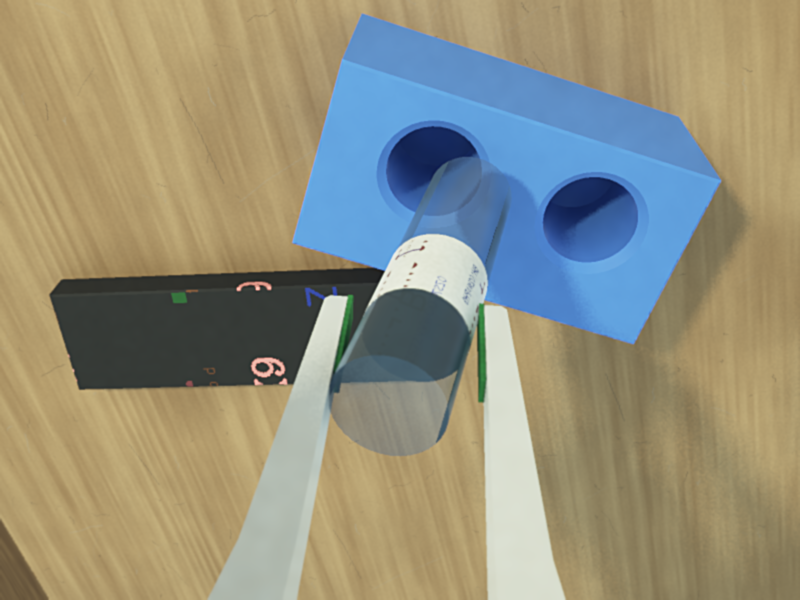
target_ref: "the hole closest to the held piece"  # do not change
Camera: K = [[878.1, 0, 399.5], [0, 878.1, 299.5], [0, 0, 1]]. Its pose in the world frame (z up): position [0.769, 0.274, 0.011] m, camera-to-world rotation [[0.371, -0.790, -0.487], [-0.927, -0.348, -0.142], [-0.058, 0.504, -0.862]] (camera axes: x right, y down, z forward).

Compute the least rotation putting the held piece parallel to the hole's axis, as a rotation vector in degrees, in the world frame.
[9, 4, 0]

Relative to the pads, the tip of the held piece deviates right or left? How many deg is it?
Right, 10°

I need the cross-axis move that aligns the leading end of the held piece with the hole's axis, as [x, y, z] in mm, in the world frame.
[-3.4, 7.4, 0.0]

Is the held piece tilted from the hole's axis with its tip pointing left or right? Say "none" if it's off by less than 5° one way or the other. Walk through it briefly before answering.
Tip at (470, 194)
50 mm back along its center line: (423, 316)
If it were straight, that would be at (474, 316)
The difference has a component of 51.1 px left
At about 6.09 px/mm, that's 51.1 / 6.09 = 8.4 mm
Its back end leans asin(8.4 / 50) = 10° that way, so its tip points right
=> Right

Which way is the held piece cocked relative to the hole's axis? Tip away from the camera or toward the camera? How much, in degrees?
Toward, 1°

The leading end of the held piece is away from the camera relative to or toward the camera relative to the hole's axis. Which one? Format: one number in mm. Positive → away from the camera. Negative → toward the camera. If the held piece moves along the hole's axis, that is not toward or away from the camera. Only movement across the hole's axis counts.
-0.3

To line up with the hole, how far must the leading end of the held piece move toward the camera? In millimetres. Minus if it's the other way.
-0.3

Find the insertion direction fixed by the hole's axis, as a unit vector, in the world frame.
[0.00, 0.00, -1.00]

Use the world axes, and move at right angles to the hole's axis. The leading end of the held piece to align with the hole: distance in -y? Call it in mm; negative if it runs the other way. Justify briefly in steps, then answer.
Move right ≈ -8.1 mm, along [0.38, -0.92, 0.00]
Move away from the camera ≈ 0.3 mm, along [-0.92, -0.38, 0.00]
y: -8.1 × -0.92 + 0.3 × -0.38 = 7.3 mm
=> -7.3
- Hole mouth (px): (433, 175)
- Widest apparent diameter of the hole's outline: 97 px
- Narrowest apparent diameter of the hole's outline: 90 px
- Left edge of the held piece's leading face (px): (433, 191)
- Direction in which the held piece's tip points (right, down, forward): [0.22, -0.50, 0.83]
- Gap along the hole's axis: 10.8 mm
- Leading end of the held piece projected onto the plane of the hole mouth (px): (470, 175)
